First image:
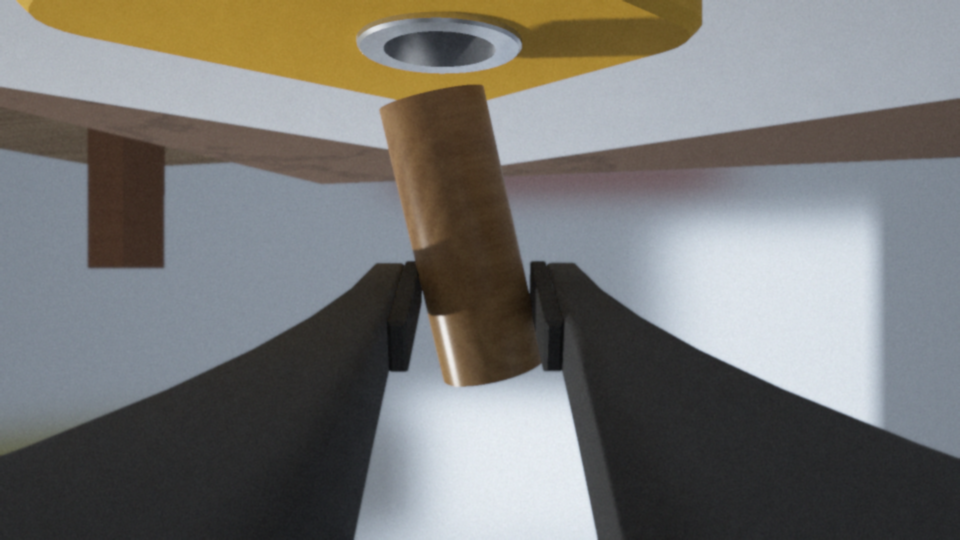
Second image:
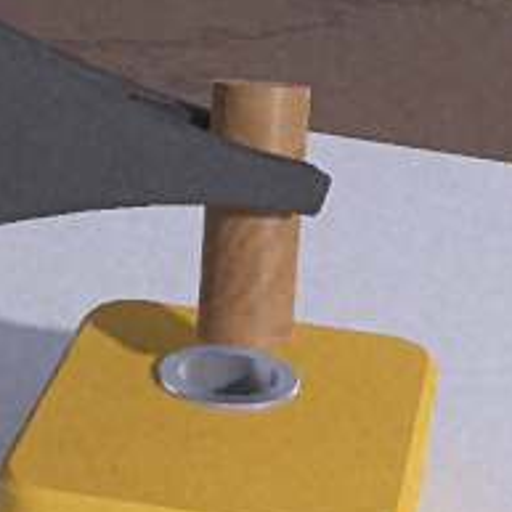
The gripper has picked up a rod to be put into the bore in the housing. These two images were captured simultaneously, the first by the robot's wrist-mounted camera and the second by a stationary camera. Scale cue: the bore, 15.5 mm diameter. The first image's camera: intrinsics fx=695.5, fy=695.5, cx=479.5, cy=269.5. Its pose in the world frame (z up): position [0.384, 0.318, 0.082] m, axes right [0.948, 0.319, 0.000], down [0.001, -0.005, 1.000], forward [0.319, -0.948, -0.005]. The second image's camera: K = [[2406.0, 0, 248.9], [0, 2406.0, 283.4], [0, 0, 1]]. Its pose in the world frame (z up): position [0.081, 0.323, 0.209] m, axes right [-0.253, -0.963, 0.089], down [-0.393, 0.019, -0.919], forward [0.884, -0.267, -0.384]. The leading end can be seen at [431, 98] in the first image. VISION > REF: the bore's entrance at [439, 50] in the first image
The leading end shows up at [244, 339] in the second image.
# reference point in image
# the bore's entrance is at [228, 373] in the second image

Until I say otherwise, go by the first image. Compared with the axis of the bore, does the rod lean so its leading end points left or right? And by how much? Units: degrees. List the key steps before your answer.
Leading end at [431, 98]
30 mm back along its center line: [478, 304]
If it were straight, that would be at [431, 312]
The difference has a component of 47.8 px right
At about 7.01 px/mm, that's 47.8 / 7.01 = 6.8 mm
Its tail end leans asin(6.8 / 30) = 13° that way, so its leading end points left
Answer: Left, 13 deg
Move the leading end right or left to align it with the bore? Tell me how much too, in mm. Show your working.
Leading end at [431, 98], bore at [439, 50]
Gap along the axis ≈ 6.3 mm
Pushed straight in, it lands at [431, 53]
Its miss has a component of 8.3 px left
Scale that way ≈ 7.2 px/mm
Offset = 8.3 / 7.2 = 1.2 mm
Answer: Right, 1.2 mm
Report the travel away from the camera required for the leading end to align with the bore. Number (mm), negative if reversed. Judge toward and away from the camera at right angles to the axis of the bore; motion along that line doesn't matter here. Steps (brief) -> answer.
The first image: leading end at [431, 98], bore at [439, 50]
The second image: leading end at [244, 339], bore at [228, 373]
Let g be the gap along the axis, d the offset away from the first image's camera, and s the offset to the right in the first image
s ≈ -1.2 mm
In the first image it looks 6.5 mm out along the axis: 0.95 g + 0.3 d = 6.5
In the second image it looks 1.9 mm across the axis (right is positive): 0.85 d - 0.52 s = 1.9
Solving: g = 6.4 mm, d = 1.5 mm
Answer: -1.5
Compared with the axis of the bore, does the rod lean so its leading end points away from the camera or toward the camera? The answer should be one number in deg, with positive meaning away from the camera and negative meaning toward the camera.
-6
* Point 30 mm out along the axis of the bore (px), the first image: [439, 267]
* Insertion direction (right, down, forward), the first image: [0.00, -1.00, 0.00]
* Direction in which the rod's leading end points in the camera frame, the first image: [-0.22, -0.97, -0.12]
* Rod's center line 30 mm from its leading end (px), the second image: [257, 147]
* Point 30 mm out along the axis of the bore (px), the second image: [245, 195]
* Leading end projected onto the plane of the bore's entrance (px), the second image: [240, 375]
